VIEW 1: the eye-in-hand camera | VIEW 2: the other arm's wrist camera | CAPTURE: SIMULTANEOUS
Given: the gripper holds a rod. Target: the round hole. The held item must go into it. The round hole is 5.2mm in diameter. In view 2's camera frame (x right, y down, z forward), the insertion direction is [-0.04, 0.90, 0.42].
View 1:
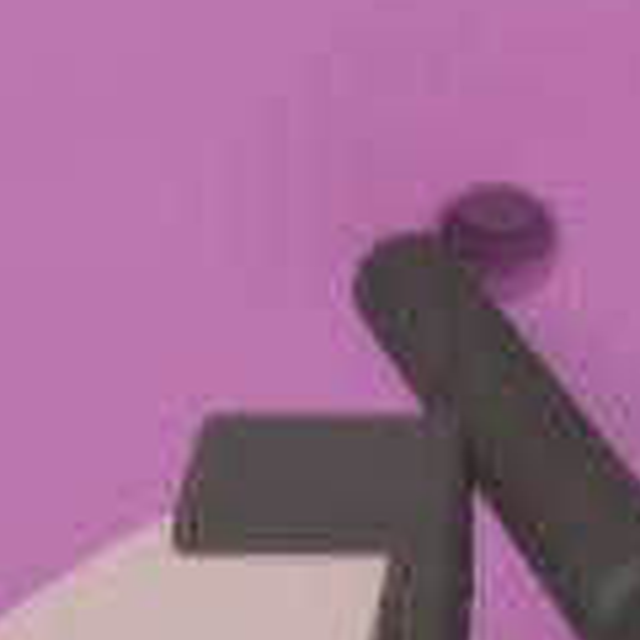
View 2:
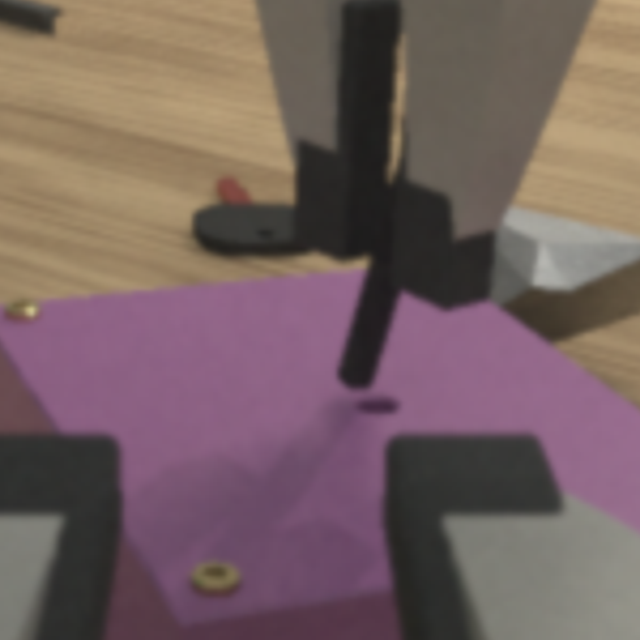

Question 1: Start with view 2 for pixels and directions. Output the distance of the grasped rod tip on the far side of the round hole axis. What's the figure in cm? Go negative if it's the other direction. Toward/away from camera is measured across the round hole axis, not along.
0.24

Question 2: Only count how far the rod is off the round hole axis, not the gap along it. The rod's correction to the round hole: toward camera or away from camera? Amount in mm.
Toward camera, 2.4 mm.

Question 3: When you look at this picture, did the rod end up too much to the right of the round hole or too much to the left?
left

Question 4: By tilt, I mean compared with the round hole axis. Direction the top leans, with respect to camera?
Toward the camera.

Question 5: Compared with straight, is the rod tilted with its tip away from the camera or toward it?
It's tilted with its tip away from the camera.

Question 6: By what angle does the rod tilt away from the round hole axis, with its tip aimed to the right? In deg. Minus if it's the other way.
-10.4

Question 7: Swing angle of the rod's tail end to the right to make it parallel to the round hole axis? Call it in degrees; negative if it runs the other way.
-10.4

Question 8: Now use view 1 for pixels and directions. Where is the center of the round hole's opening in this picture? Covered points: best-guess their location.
[496, 251]

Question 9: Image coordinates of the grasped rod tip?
[405, 281]

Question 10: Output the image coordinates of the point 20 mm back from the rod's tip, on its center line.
[540, 464]

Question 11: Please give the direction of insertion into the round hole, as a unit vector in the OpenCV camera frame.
[0.00, -0.37, 0.93]

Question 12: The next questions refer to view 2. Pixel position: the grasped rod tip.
[354, 381]

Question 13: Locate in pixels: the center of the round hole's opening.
[376, 404]

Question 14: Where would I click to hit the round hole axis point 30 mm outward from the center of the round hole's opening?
[393, 171]

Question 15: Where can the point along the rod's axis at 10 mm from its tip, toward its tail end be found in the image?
[372, 318]

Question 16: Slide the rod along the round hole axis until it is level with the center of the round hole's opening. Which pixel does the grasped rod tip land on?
[353, 395]

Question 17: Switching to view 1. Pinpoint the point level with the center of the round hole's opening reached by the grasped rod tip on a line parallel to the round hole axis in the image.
[408, 267]
